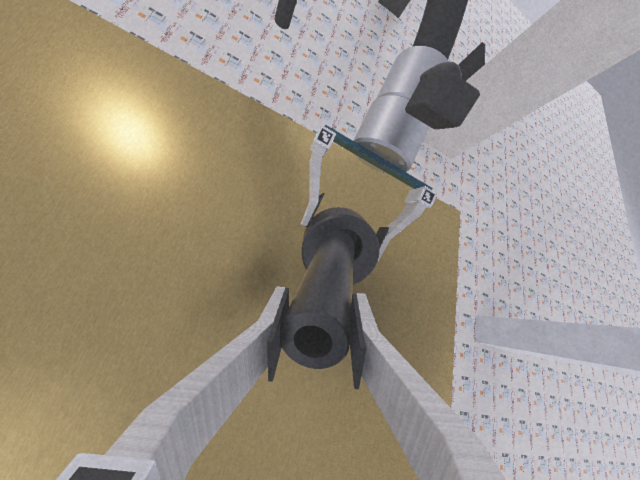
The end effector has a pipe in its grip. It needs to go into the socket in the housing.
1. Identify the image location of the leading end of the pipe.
[337, 247]

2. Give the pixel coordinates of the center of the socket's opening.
[344, 247]

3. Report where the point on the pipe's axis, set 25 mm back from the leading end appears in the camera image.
[334, 257]

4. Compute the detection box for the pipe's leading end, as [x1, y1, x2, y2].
[320, 230, 354, 263]

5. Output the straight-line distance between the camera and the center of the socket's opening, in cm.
22.3 cm

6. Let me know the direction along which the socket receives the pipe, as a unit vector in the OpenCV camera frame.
[-0.02, -0.32, 0.95]

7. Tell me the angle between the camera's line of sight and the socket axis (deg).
22

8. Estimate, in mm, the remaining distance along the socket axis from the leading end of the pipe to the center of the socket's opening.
Hard to tell at this size: roughly 0 to 22 mm. A closer look would help.

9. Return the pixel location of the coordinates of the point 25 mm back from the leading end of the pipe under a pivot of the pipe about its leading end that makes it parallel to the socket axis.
[339, 257]

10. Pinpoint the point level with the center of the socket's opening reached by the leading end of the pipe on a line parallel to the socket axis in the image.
[336, 245]

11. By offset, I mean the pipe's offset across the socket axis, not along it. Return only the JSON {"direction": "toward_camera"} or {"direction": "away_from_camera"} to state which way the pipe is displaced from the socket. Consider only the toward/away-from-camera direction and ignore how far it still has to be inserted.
{"direction": "toward_camera"}

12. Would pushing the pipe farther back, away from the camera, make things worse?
No

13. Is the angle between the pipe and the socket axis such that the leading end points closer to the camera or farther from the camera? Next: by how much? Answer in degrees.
4° farther

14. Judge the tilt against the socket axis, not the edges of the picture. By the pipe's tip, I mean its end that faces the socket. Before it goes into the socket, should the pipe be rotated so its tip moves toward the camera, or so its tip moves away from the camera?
It should be rotated so its tip moves toward the camera.
